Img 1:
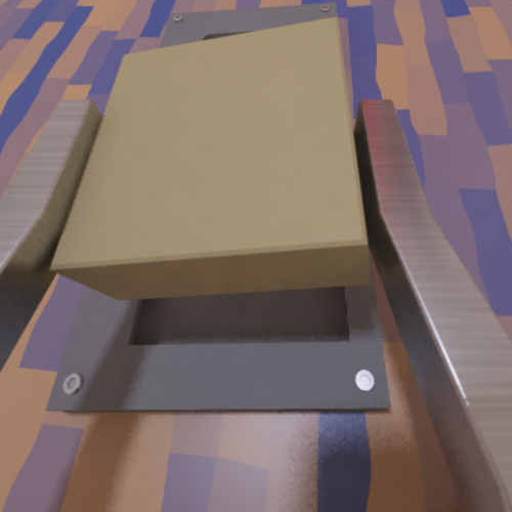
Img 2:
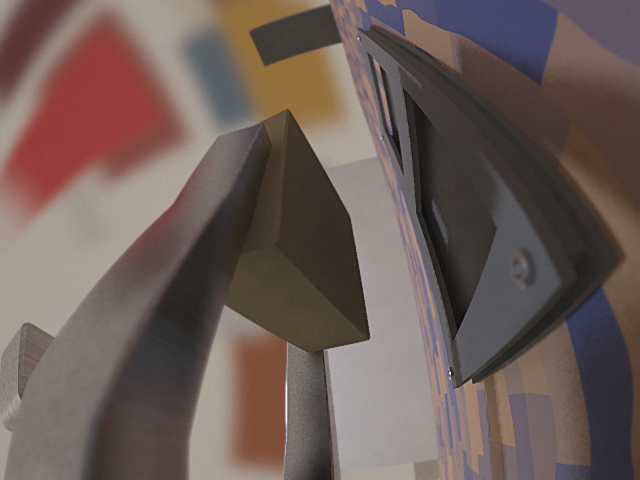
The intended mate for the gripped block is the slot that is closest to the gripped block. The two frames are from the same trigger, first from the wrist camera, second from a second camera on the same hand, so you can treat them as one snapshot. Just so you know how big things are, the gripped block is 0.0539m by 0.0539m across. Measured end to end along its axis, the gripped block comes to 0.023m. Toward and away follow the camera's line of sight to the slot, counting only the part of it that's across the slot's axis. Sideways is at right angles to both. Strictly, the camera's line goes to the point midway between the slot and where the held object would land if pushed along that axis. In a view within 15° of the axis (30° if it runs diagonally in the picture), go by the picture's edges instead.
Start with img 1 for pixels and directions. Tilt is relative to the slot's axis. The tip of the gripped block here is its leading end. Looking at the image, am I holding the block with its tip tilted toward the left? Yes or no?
No
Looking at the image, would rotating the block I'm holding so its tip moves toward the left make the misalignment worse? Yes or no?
No
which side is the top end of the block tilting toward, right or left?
left
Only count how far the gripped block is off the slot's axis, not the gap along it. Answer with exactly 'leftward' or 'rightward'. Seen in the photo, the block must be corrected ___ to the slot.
leftward
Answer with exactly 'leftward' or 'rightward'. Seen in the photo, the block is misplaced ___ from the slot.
rightward
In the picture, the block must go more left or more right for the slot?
More left
